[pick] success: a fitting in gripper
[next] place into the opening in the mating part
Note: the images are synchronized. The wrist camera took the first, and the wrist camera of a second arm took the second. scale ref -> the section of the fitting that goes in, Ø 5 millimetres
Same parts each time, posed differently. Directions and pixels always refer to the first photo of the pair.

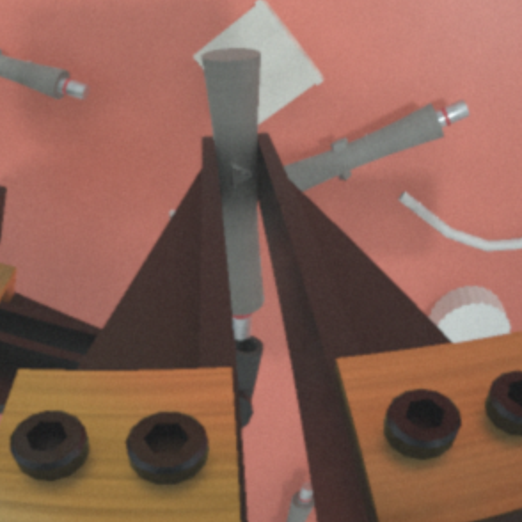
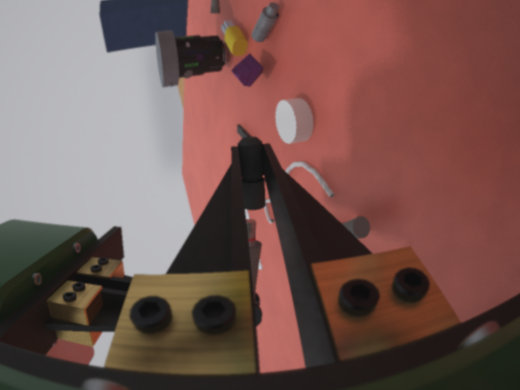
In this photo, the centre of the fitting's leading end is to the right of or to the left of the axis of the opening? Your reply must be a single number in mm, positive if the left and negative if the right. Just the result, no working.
+1.5
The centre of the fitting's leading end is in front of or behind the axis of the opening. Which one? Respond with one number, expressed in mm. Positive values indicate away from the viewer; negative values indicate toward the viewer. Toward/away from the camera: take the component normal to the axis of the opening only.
-2.5
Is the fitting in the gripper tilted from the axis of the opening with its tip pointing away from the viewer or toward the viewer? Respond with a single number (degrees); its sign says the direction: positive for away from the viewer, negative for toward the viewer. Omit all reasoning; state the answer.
+7

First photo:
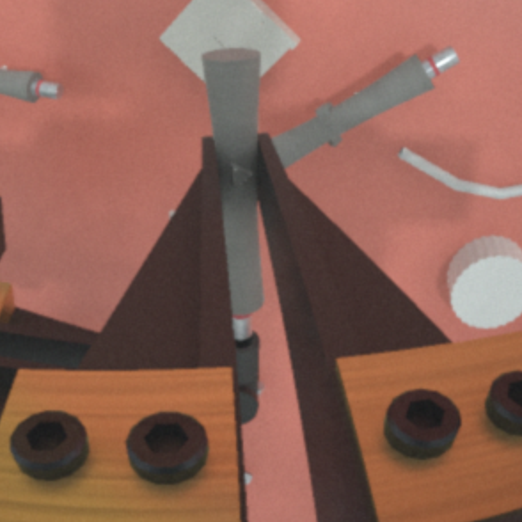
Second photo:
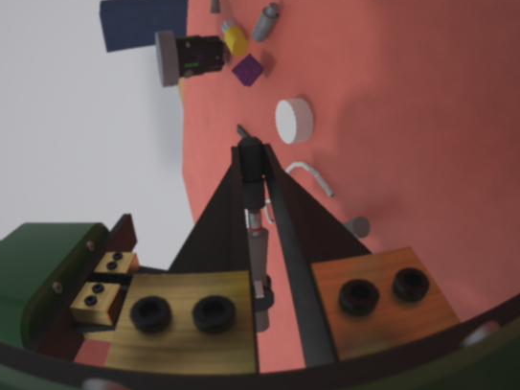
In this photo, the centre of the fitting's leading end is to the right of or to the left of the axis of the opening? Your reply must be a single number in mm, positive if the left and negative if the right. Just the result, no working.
0.0
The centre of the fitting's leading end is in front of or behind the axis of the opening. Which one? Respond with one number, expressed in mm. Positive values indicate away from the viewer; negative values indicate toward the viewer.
0.0
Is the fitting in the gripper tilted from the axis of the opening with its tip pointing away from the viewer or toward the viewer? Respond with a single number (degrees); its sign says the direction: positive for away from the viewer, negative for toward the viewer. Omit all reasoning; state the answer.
0
